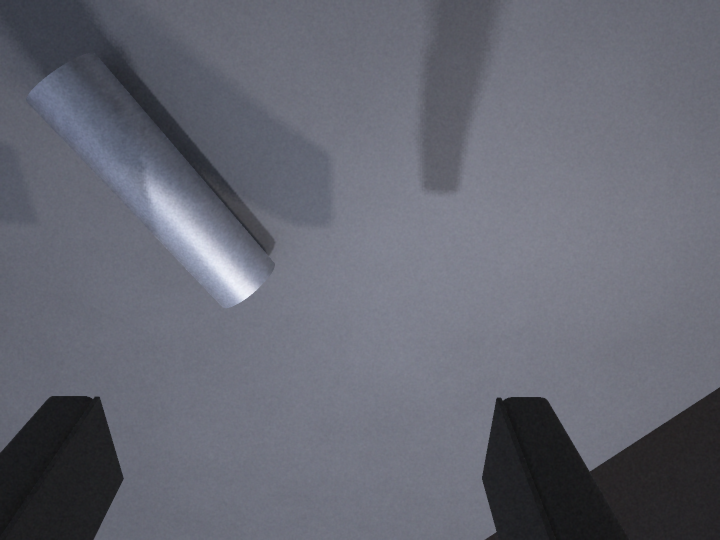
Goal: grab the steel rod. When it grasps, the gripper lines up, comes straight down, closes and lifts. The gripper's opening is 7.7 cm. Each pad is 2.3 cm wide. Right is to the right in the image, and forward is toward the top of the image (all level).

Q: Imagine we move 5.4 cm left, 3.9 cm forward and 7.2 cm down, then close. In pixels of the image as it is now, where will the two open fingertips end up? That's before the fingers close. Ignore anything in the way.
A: (6, 159) and (266, 162)

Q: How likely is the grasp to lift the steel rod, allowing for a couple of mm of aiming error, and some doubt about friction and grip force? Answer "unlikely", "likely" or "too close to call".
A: likely
